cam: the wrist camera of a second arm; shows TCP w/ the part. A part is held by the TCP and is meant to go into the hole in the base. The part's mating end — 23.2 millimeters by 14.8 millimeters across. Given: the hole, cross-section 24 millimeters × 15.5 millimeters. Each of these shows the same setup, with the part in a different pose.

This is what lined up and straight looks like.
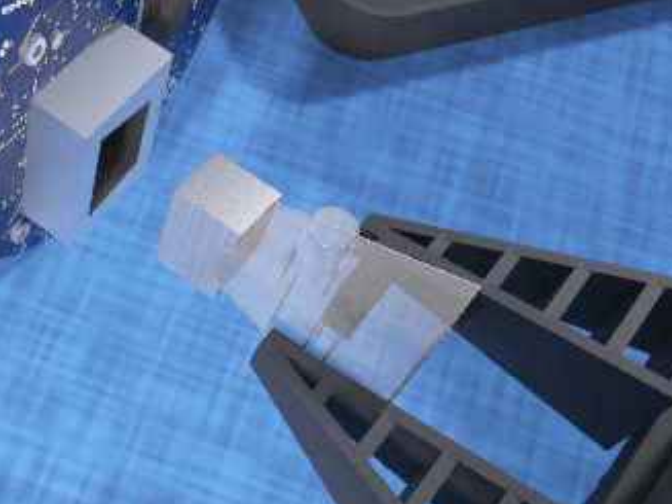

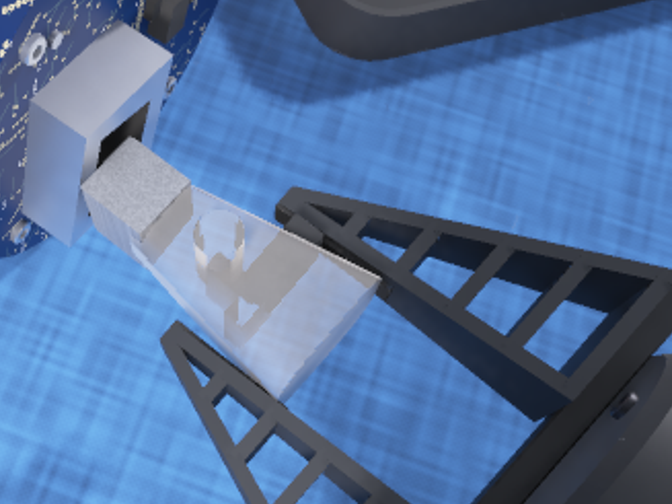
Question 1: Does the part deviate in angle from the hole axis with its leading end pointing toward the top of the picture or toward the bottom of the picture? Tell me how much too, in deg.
Up, 2.6°

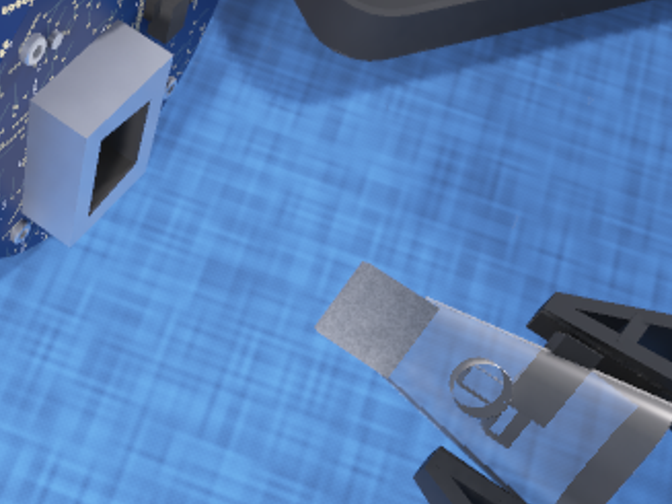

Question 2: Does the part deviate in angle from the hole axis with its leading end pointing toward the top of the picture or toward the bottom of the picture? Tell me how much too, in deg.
Down, 1.1°

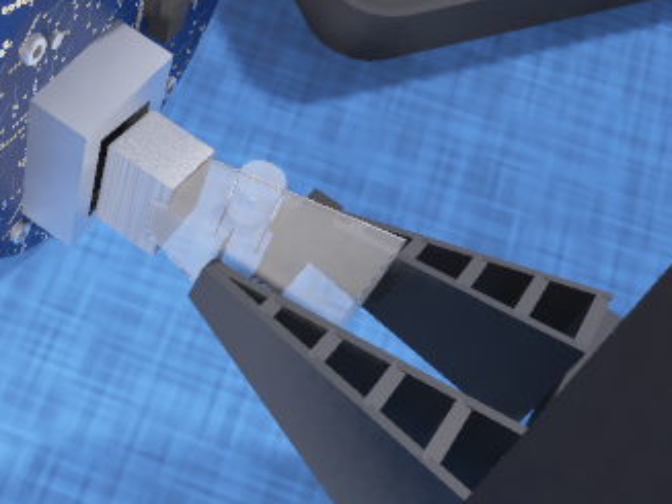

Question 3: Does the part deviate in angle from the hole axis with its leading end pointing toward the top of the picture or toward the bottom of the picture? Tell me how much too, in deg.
Up, 0.2°
